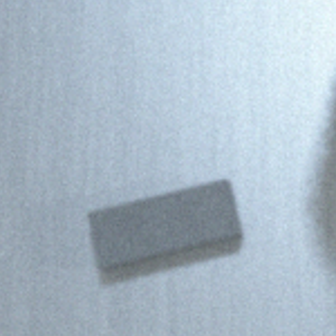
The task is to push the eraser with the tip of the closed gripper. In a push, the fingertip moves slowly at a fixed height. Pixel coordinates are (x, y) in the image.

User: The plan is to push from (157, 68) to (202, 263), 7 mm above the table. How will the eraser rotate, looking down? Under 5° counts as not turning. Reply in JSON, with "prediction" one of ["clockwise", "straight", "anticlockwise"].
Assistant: {"prediction": "clockwise"}
